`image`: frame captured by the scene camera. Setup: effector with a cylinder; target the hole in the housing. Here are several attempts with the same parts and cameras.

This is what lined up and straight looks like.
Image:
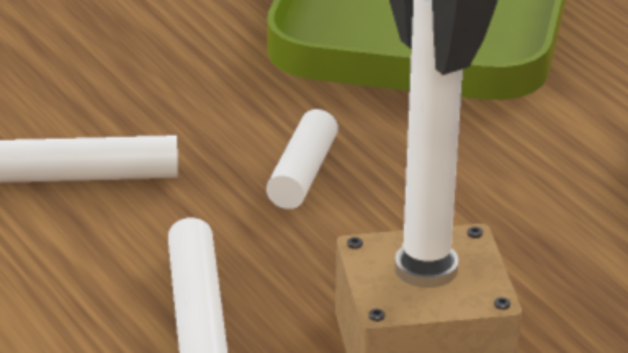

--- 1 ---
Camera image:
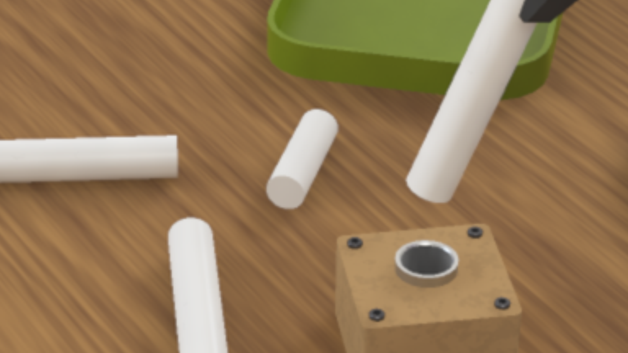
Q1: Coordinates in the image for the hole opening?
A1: [426, 258]

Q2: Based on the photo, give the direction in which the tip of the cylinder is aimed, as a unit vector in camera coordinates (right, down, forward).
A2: [-0.33, 0.76, 0.57]

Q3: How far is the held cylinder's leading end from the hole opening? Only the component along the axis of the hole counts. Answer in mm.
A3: 24.2 mm
